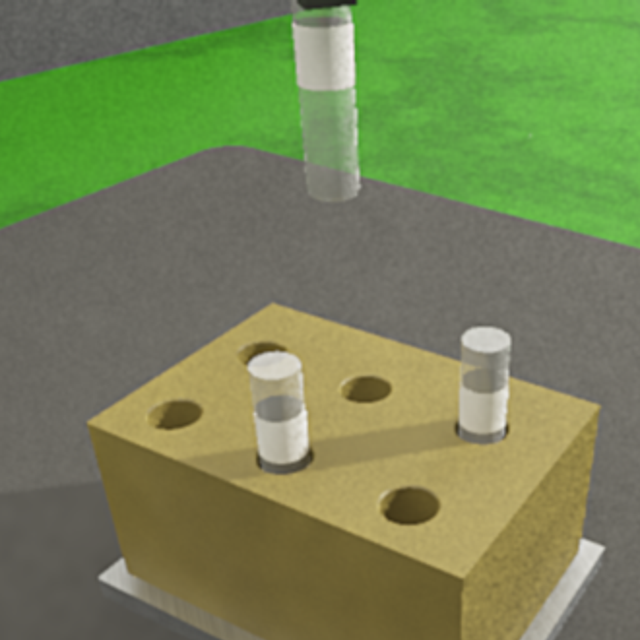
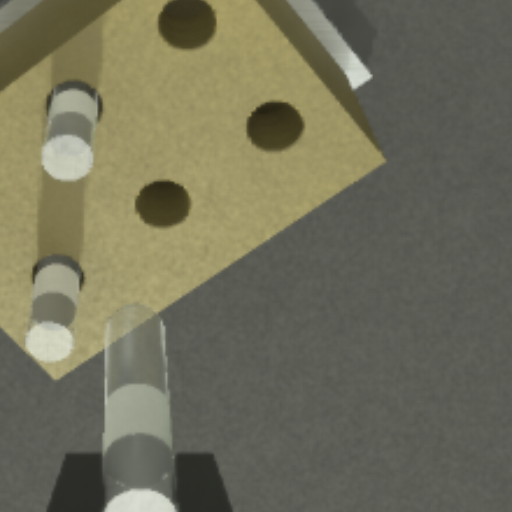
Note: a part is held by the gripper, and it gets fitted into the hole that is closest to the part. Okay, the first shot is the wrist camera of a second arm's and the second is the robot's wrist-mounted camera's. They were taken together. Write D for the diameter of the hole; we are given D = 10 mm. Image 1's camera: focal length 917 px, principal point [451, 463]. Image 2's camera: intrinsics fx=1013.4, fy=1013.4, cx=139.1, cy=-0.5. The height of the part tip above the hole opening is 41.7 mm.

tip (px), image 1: [333, 193]
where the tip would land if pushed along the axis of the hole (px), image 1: [346, 407]
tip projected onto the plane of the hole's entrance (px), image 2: [135, 178]
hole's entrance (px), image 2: [163, 204]
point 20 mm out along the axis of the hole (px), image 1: [361, 295]
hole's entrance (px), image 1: [365, 388]
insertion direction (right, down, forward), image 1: [-0.02, 0.79, 0.61]
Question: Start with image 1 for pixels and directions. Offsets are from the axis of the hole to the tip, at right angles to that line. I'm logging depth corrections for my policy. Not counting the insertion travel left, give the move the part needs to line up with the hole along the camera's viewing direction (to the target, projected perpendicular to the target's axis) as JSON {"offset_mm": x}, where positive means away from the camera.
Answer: {"offset_mm": 6}
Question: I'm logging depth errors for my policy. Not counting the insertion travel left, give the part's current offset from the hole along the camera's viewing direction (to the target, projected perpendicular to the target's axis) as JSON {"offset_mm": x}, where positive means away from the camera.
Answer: {"offset_mm": -6}
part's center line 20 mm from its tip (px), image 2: [137, 428]
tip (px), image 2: [134, 325]
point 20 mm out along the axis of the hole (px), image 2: [165, 268]
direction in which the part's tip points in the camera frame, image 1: [-0.01, 0.80, 0.59]
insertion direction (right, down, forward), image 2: [0.00, -0.34, 0.94]
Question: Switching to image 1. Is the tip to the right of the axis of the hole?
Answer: no
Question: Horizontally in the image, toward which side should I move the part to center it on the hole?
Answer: The right.
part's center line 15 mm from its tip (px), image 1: [327, 96]
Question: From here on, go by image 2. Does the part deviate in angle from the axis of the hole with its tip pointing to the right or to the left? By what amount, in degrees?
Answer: 1° left
